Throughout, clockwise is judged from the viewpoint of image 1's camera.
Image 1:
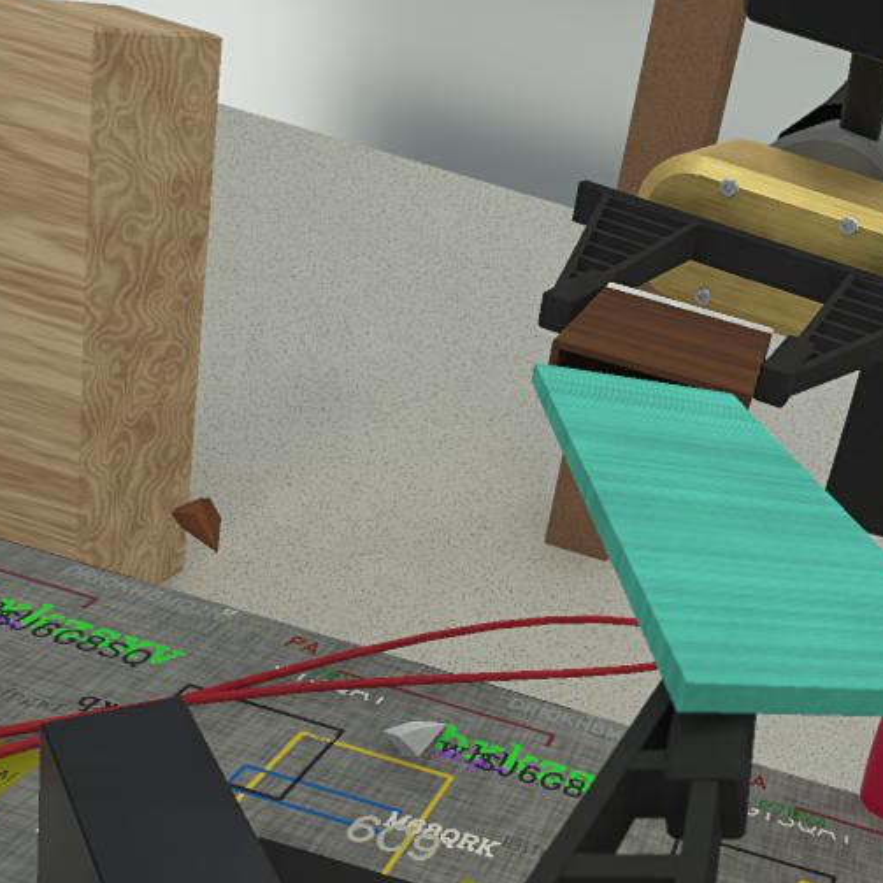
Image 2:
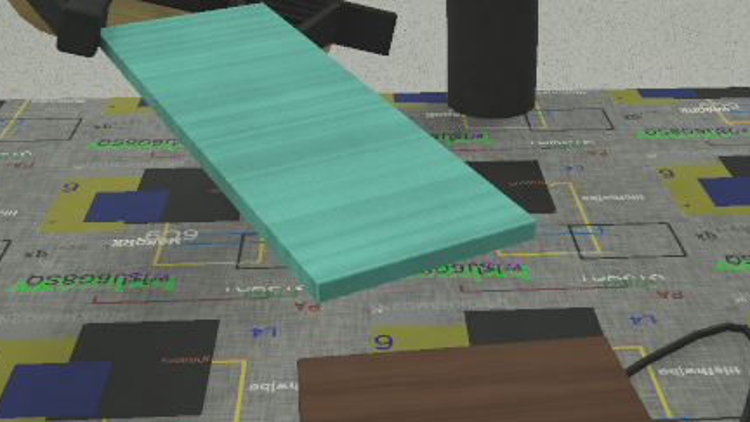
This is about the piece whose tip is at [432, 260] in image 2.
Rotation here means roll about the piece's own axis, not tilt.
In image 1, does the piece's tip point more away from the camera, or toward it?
Away

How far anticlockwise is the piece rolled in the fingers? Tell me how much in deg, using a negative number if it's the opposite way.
-15.6
